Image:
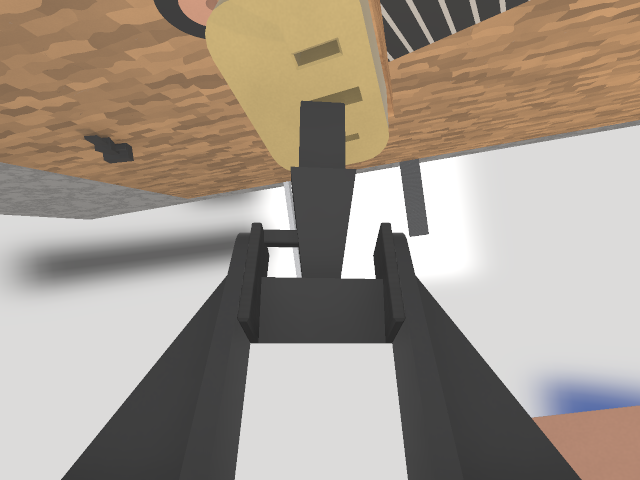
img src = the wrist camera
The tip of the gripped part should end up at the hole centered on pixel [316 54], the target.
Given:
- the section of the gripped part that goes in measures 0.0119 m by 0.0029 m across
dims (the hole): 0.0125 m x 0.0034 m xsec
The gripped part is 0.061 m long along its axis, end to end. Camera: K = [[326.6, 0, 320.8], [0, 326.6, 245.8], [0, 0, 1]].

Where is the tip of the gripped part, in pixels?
(322, 104)
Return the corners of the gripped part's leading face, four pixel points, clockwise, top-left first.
(301, 100), (343, 102), (342, 109), (301, 107)
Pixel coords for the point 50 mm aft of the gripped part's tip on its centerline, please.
(320, 291)
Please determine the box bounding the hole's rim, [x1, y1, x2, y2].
[293, 40, 340, 67]
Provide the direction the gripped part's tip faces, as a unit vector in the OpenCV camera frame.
[0.01, -0.98, 0.20]
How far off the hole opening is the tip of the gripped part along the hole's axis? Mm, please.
12 mm
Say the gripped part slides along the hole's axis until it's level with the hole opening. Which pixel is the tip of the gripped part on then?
(325, 79)
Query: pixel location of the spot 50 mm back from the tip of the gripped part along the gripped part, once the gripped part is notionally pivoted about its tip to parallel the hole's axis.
(302, 265)
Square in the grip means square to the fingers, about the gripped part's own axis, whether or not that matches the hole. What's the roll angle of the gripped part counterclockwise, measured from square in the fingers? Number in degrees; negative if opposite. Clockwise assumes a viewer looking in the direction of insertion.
-4
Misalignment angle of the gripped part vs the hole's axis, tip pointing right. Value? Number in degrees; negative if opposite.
-7
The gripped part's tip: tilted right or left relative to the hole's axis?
Left
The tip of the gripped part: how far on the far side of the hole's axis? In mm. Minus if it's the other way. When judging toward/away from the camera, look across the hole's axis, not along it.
+7
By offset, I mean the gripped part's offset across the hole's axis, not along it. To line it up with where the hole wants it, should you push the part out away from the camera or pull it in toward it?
Pull in
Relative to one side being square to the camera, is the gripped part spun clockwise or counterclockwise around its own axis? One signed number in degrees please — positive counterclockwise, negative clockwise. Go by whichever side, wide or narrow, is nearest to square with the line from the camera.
-4
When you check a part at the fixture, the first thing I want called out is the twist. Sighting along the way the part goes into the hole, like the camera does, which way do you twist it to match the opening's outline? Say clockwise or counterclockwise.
counterclockwise
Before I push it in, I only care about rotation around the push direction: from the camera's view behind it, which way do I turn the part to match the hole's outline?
Counterclockwise
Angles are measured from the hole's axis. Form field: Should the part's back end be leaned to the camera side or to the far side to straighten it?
The back end should be leaned 21° to the camera side.
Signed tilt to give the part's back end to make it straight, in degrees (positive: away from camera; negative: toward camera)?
-21°
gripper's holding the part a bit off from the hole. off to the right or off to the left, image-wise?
to the right
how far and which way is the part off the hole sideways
4 mm right
